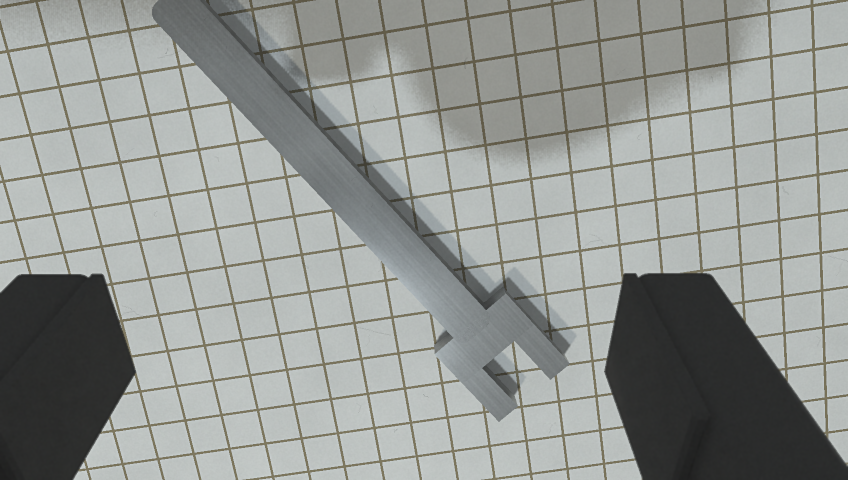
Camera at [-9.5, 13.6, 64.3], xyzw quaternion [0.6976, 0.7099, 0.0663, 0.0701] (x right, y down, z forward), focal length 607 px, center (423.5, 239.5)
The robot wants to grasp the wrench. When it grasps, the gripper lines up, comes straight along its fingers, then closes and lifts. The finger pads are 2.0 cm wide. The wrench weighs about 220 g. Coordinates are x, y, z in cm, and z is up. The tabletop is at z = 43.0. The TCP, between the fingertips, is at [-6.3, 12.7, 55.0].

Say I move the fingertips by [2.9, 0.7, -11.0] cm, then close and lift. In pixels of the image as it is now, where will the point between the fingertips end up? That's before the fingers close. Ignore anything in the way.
[417, 300]

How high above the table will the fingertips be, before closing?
1.0 cm

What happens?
A finger hits the wrench on the way in.

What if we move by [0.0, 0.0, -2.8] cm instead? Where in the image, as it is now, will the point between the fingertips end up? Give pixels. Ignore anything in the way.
[380, 279]

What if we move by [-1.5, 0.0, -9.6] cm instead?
[397, 175]

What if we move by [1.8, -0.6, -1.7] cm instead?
[344, 381]
